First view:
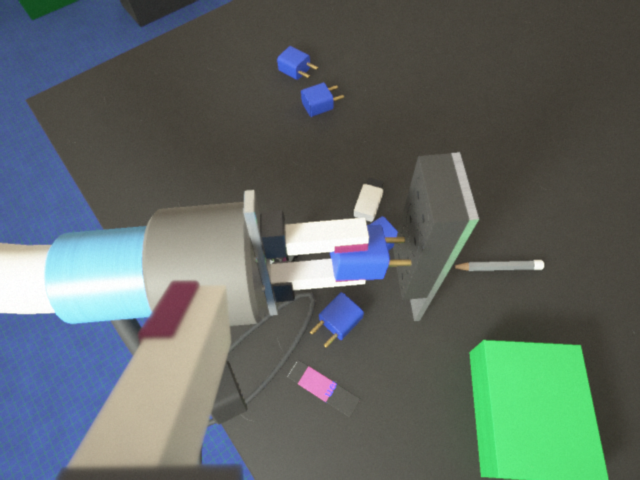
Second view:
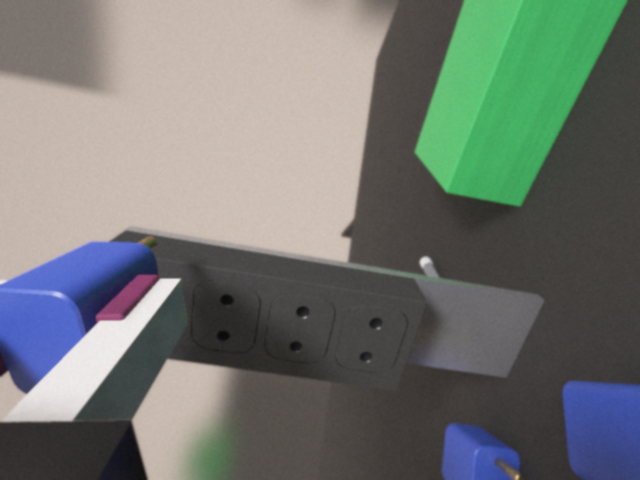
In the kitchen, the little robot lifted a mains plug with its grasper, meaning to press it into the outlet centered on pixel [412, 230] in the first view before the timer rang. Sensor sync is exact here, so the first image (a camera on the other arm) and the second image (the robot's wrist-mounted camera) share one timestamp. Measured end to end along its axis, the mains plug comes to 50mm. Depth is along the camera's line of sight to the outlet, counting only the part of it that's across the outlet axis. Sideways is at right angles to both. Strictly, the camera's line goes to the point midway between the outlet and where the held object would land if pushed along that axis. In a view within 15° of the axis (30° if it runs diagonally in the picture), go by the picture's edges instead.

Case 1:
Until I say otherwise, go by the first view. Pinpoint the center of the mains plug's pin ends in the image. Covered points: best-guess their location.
(407,251)
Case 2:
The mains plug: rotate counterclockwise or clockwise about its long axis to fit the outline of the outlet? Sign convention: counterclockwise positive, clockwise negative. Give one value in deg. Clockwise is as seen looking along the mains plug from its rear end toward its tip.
-11
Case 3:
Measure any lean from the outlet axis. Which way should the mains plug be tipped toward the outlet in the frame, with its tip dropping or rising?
rising
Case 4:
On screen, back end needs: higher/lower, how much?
Lower, 4°
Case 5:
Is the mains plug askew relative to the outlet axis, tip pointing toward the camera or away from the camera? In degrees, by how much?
away, 7°
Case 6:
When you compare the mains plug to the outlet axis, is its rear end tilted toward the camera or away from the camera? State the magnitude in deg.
toward, 7°
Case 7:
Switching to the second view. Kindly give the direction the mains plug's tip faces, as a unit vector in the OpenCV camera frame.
[0.12, -0.35, 0.93]
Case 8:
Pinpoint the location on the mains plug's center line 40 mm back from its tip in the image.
(73,326)
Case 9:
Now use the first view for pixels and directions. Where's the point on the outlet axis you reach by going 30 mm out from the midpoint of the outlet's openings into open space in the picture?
(372,233)
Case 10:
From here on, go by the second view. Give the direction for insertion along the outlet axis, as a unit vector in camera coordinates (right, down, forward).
[-0.02, -0.37, 0.93]
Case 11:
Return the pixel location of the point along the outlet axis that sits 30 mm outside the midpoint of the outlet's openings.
(205,366)
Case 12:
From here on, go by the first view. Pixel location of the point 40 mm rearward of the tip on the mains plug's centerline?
(348,252)
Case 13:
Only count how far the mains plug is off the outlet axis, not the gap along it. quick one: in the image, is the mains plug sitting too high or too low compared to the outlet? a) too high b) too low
b
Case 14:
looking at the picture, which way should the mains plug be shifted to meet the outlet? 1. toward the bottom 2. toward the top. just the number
2
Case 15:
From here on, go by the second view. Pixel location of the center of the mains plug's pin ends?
(156,265)
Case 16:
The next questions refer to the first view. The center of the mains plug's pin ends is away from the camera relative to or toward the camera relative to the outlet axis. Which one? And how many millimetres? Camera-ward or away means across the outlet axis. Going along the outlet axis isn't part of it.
toward, 34.8 mm
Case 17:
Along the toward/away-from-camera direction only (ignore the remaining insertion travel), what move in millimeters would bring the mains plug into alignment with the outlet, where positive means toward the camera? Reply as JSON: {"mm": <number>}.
{"mm": -34.8}
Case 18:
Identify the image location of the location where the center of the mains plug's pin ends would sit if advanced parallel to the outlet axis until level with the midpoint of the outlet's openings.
(426,249)
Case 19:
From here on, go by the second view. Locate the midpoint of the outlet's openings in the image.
(225,318)
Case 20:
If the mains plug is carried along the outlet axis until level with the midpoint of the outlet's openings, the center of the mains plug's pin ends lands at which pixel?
(170,251)
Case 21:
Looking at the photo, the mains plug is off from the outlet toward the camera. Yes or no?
Yes
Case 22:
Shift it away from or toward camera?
Away
